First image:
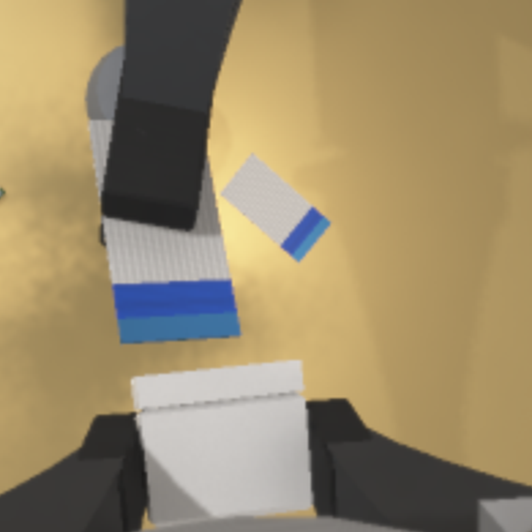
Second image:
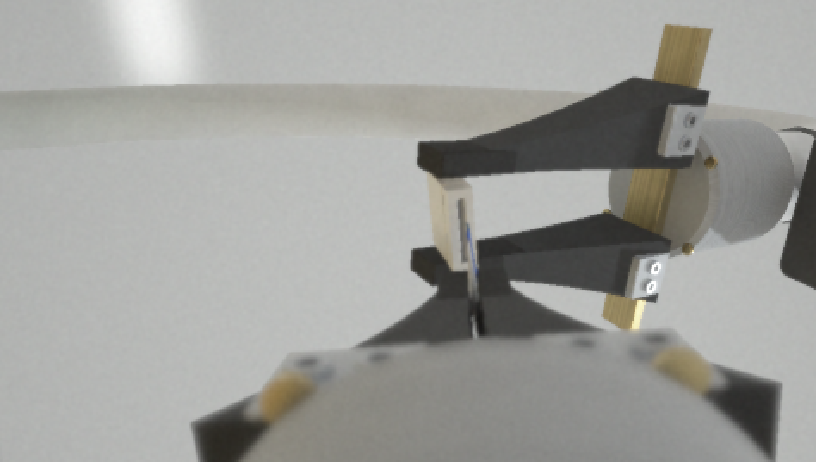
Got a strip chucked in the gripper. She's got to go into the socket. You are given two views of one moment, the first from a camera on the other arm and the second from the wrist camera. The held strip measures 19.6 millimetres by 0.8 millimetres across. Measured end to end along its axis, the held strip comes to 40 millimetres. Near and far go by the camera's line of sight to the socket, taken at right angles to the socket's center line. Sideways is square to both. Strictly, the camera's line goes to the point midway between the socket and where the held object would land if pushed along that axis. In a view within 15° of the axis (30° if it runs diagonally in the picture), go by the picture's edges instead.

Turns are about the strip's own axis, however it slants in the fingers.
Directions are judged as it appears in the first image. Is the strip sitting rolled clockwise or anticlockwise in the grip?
Clockwise

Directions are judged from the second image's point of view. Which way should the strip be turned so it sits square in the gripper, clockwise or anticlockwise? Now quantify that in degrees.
Clockwise, 5.3°

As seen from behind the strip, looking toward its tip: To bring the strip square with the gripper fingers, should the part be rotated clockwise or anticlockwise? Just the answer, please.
Clockwise

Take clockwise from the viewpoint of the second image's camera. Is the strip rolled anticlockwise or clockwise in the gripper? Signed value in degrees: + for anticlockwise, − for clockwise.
5.3

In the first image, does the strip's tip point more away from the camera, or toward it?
Toward
